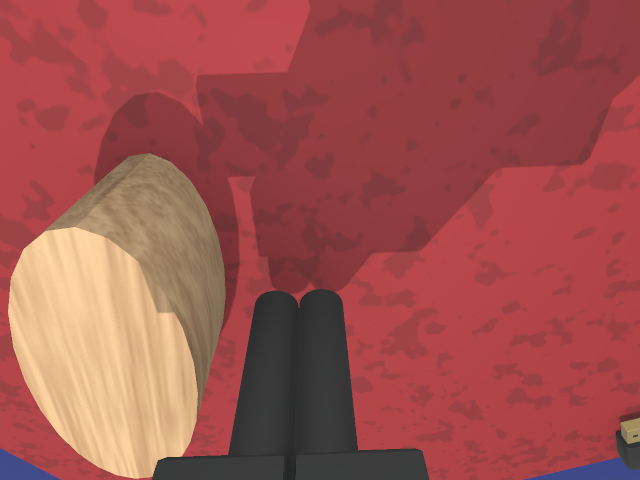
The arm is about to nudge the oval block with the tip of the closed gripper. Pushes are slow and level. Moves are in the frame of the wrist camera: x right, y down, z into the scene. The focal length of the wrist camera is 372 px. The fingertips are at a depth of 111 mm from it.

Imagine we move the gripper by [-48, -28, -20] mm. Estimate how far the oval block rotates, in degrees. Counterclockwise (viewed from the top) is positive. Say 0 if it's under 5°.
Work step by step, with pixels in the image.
The push goes from [299, 315] to [98, 219].
In the image, it goes mostly left.
The center of mass is at [141, 331]. Projected to the push's height, it's at [146, 322].
The push's line passes above the center of mass.
Pushing left, above the center of mass, turns it counterclockwise.
Answer: 39

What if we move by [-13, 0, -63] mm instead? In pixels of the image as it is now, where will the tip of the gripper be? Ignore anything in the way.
[174, 412]
